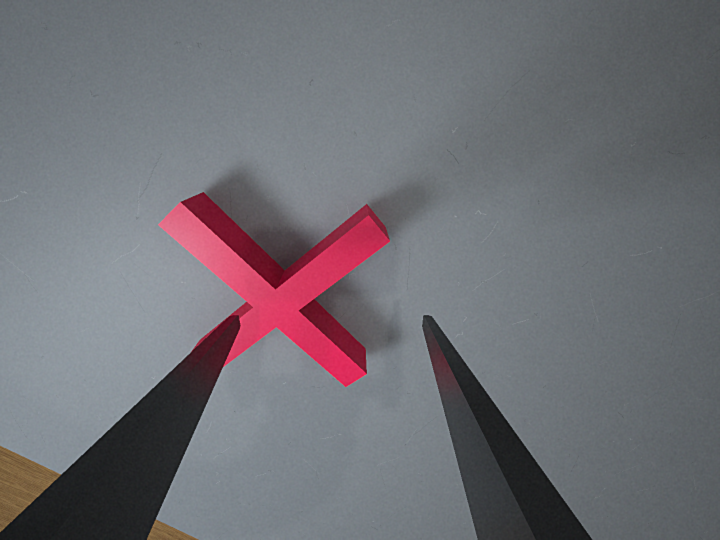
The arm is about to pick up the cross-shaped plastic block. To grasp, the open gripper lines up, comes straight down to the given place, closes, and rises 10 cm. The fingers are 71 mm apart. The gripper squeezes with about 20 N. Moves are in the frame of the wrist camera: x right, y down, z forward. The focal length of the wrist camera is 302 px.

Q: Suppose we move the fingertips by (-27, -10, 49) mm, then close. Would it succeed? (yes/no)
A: yes

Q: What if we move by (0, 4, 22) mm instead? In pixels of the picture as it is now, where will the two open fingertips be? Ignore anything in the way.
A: (259, 320) and (412, 320)

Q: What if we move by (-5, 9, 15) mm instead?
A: (242, 335) and (404, 335)

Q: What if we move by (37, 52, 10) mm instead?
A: (337, 441) and (505, 439)

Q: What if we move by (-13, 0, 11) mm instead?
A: (220, 316) and (387, 316)
